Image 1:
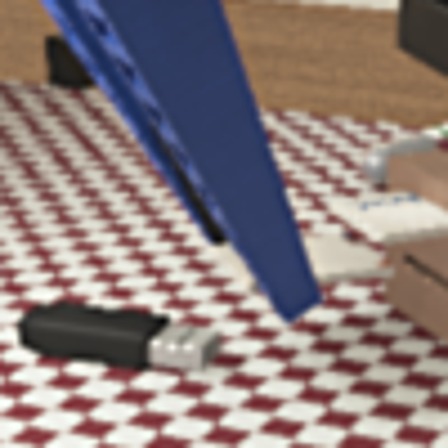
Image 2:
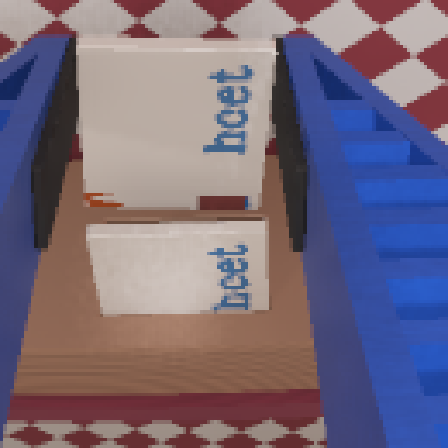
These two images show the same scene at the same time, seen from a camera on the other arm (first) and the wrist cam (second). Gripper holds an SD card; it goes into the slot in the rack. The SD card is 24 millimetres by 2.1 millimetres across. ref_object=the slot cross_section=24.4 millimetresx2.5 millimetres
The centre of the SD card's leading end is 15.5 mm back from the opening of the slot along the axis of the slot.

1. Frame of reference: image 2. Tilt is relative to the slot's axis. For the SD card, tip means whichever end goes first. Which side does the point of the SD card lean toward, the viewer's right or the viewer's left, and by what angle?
The viewer's left, 5°
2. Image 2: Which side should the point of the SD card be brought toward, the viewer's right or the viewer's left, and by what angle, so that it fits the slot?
The viewer's right, 5°
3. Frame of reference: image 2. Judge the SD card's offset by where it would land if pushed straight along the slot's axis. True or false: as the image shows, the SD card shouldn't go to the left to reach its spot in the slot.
True
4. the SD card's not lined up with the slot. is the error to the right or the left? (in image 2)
to the left
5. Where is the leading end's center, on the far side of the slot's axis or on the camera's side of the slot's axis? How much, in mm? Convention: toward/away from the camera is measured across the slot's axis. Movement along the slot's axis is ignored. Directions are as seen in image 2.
Camera's side, 8 mm
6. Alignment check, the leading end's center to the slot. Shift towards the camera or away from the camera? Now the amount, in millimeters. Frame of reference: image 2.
Away, 8 mm
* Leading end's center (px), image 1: (371, 252)
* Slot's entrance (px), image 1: (430, 275)
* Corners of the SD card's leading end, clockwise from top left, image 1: (350, 231), (395, 266), (394, 275), (349, 240)
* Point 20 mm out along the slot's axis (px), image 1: (350, 288)
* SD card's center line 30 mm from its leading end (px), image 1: (238, 268)
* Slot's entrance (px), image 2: (185, 224)
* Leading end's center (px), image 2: (172, 203)
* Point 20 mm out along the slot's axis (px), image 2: (177, 140)
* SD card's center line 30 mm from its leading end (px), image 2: (176, 54)
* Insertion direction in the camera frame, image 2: [0.05, 0.77, 0.64]
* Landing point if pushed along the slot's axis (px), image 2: (179, 265)
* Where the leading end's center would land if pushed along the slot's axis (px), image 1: (434, 243)
